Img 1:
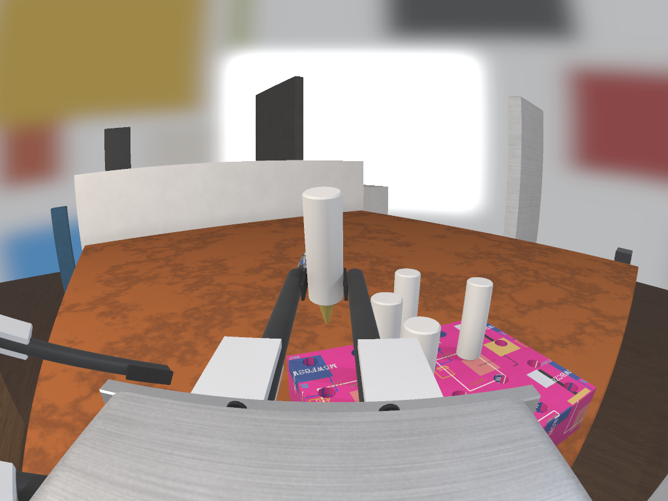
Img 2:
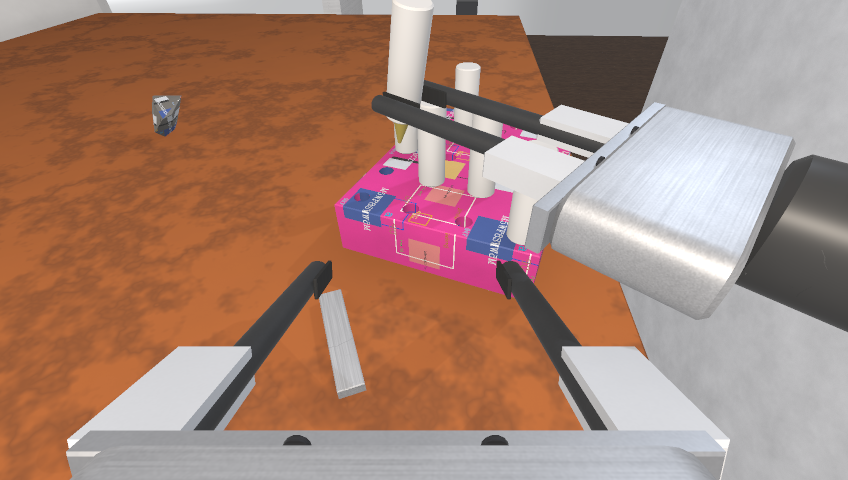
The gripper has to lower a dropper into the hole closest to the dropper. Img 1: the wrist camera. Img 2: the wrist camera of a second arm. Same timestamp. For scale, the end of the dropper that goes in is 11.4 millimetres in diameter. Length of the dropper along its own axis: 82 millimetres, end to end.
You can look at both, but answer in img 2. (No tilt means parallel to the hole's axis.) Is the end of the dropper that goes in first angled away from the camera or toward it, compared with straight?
away

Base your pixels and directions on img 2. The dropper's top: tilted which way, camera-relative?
Toward the camera.

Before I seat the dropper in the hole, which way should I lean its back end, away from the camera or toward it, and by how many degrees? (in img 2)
Away from the camera, by 9.7 degrees.

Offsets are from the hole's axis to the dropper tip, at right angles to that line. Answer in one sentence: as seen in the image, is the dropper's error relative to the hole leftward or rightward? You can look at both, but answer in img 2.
Its error is leftward.

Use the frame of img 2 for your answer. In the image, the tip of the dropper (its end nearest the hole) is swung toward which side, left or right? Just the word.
left

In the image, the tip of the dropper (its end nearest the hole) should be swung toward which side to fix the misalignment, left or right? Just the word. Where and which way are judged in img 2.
right

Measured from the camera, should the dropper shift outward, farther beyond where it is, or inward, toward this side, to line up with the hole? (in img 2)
Inward
